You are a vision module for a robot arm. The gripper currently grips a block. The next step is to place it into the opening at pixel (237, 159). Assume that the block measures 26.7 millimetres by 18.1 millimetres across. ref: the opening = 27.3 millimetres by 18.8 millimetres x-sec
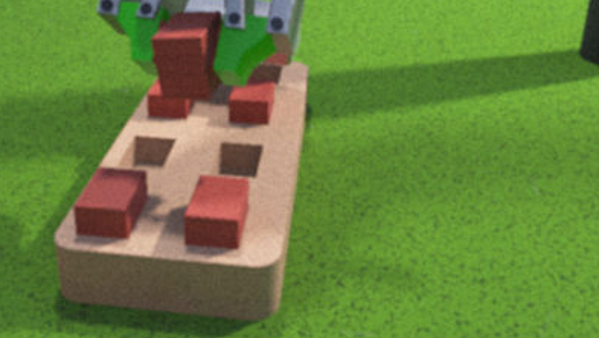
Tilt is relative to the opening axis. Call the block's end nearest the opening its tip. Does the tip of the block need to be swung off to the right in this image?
No.
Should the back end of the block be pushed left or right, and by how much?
Right, 8°
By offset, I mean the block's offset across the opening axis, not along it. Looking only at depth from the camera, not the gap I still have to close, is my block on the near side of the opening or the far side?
It's on the near side.
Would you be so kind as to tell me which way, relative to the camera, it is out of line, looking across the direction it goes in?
Toward the camera
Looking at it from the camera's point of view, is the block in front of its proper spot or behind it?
front
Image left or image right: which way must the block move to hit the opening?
Image right
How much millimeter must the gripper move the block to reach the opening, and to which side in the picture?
15.7 mm to the right
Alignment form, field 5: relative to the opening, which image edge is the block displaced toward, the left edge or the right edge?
Left edge
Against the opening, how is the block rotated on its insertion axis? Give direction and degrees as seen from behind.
Clockwise 5°
